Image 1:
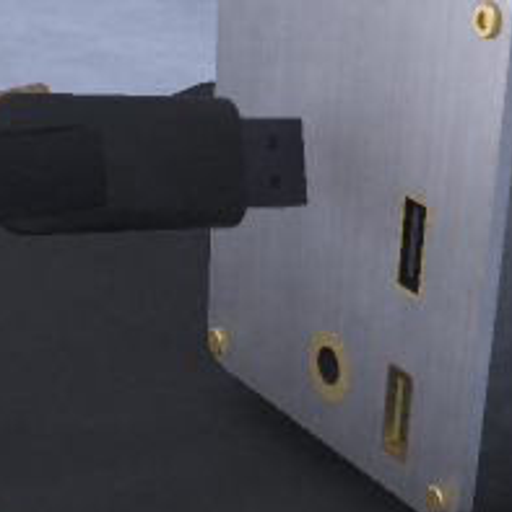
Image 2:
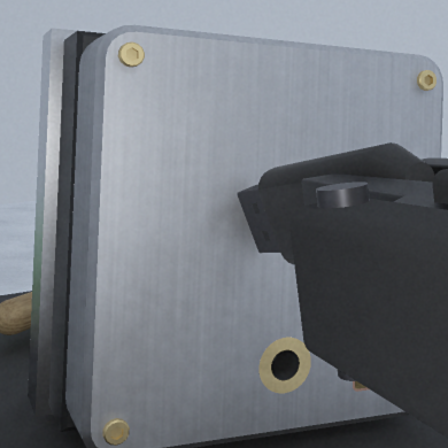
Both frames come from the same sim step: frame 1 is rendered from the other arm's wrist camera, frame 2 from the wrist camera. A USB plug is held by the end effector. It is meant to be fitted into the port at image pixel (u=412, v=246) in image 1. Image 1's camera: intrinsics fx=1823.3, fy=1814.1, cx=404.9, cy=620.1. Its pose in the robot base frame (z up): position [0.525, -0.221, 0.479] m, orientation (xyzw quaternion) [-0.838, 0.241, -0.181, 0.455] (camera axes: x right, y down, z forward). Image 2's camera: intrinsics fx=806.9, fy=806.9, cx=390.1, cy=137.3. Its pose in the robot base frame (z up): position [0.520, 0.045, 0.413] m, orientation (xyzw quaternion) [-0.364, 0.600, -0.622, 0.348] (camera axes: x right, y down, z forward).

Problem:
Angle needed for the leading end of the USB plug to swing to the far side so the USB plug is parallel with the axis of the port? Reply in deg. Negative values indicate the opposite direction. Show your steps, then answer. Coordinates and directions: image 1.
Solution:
If it were straight, the USB plug would be seen about 59° from end-on
It's seen about 51° from end-on
Its rear end leans 59 - 51 = 8° to the near side, so its leading end points to the far side
Answer: -8
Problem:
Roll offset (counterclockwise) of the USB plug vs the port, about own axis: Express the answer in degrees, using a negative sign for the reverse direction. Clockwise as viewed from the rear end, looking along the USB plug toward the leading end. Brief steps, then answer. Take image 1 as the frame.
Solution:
Across its leading end, its midline runs from [292, 119] to [298, 206]
Matched to the port, that would run from [302, 120] to [289, 204]
So it's rolled about 21° counterclockwise
Answer: +21
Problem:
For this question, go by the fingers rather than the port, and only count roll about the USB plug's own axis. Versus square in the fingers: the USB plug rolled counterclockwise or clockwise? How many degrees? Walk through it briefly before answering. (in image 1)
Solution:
Across its leading end, its midline runs from [292, 119] to [298, 206]
Square in the fingers, that would run from [298, 119] to [293, 206]
So it's rolled about 12° counterclockwise
Answer: Counterclockwise, 12°
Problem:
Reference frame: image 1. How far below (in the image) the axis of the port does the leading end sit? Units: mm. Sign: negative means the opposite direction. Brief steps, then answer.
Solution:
Leading end at [295, 163], port at [412, 246]
Gap along the axis ≈ 2.6 mm
Pushed straight in, it lands at [311, 161]
Its miss has a component of 98.2 px toward the top of the picture
Scale that way ≈ 7.42 px/mm
Offset = 98.2 / 7.42 = 13.2 mm
Answer: -13.2
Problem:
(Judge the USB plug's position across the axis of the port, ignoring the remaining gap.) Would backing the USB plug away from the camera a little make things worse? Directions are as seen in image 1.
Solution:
Yes
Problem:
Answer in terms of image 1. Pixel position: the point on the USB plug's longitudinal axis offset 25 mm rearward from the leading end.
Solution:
[149, 163]
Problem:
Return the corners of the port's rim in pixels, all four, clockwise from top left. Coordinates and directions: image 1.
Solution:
[405, 195], [426, 207], [418, 295], [398, 283]
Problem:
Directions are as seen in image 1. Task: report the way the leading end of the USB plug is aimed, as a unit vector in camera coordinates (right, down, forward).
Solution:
[0.74, -0.17, 0.65]
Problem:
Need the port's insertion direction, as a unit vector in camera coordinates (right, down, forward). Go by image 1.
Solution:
[0.82, -0.24, 0.52]
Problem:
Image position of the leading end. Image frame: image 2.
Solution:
[257, 218]
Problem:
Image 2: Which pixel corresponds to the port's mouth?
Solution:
[371, 235]
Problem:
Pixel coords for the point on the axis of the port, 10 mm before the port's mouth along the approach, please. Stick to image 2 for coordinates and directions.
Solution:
[395, 240]
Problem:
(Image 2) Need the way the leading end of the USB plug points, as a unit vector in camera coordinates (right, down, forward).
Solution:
[-0.58, 0.13, 0.81]
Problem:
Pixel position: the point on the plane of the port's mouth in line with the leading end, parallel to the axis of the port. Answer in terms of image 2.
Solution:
[252, 217]
